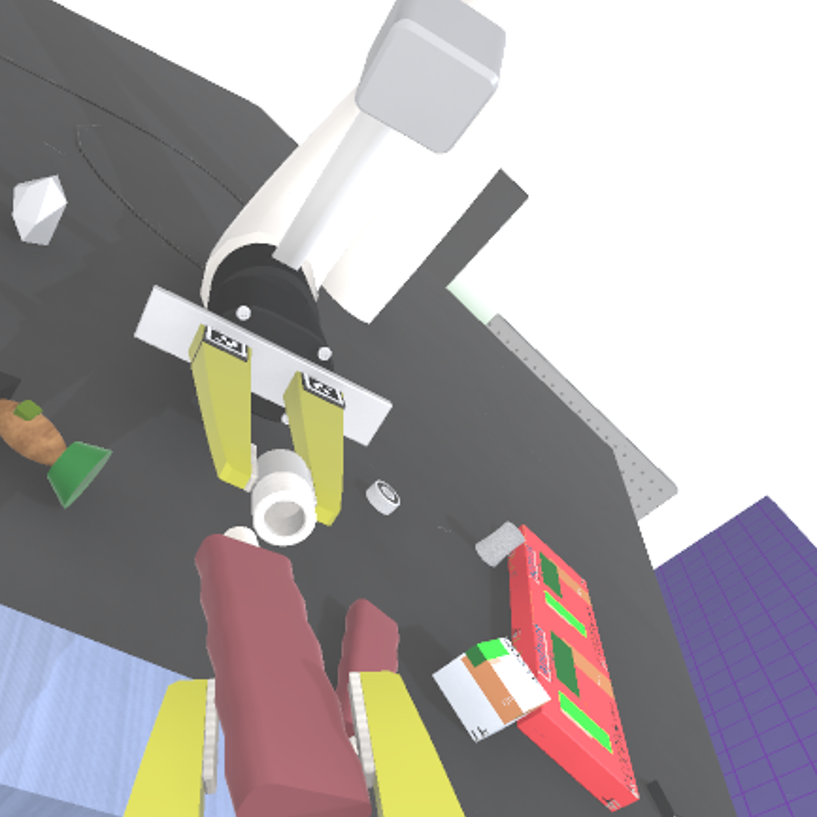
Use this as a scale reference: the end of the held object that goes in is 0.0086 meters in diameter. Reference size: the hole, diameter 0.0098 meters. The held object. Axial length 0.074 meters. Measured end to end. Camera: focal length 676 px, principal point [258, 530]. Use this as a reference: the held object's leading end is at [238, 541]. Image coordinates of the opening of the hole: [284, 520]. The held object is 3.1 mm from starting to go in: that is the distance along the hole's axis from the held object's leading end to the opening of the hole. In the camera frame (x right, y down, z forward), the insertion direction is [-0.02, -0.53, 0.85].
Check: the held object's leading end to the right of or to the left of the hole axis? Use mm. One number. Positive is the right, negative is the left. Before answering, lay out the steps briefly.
Tip at [238, 541], hole at [284, 520]
Gap along the axis ≈ 3.1 mm
Pushed straight in, it lands at [238, 534]
Its miss has a component of 46.6 px to the left
Scale that way ≈ 4.18 px/mm
Offset = 46.6 / 4.18 = 11.1 mm
Answer: -11.1
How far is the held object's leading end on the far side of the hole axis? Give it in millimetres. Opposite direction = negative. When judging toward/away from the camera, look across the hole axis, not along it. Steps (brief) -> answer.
Tip at [238, 541], hole at [284, 520]
Gap along the axis ≈ 3.1 mm
Pushed straight in, it lands at [238, 534]
Its miss has a component of 11.7 px further from the camera
Scale that way ≈ 3.57 px/mm
Offset = 11.7 / 3.57 = 3.3 mm
Answer: 3.3
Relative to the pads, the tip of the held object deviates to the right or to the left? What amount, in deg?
left, 9°
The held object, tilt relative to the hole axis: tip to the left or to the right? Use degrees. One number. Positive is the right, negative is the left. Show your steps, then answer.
Tip at [238, 541]
50 mm back along its center line: [276, 693]
If it were straight, that would be at [237, 696]
The difference has a component of 38.2 px to the right
At about 5.75 px/mm, that's 38.2 / 5.75 = 6.6 mm
Its rear end leans asin(6.6 / 50) = 8° that way, so its tip points to the left
Answer: -8
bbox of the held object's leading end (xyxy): [221, 526, 255, 555]
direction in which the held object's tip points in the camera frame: [-0.16, -0.52, 0.84]
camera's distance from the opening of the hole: 16.1 cm
